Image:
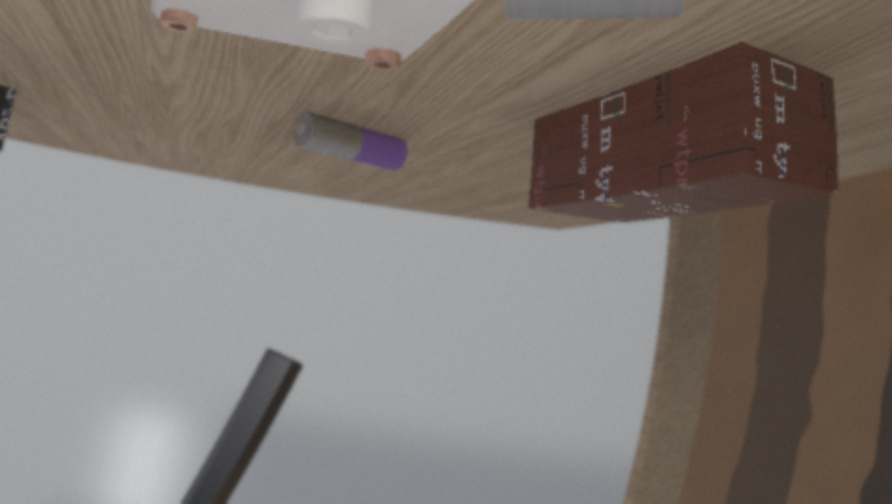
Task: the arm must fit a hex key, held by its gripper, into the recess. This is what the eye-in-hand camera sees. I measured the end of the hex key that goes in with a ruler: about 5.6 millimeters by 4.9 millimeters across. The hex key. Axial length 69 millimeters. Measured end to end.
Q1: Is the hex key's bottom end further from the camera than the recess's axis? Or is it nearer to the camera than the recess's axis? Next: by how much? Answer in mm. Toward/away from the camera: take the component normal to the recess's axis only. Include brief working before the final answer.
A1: Leading end at [285, 355], recess at [333, 32]
Gap along the axis ≈ 45.3 mm
Pushed straight in, it lands at [336, 32]
Its miss has a component of 0.1 px nearer to the camera
Scale that way ≈ 2.41 px/mm
Offset = 0.1 / 2.41 = 0.0 mm
So: 0.0 mm
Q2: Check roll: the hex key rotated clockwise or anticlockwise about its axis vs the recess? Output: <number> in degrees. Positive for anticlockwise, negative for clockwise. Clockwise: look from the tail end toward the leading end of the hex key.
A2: -8
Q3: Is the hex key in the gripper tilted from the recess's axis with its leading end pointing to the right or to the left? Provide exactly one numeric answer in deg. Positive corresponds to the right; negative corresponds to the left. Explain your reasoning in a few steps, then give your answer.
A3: Leading end at [285, 355]
20 mm back along its center line: [215, 483]
If it were straight, that would be at [254, 493]
The difference has a component of 40.6 px to the left
At about 7.47 px/mm, that's 40.6 / 7.47 = 5.4 mm
Its tail end leans asin(5.4 / 20) = 16° that way, so its leading end points to the right
So: +16
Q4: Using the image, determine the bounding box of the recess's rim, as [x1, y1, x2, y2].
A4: [313, 25, 352, 39]
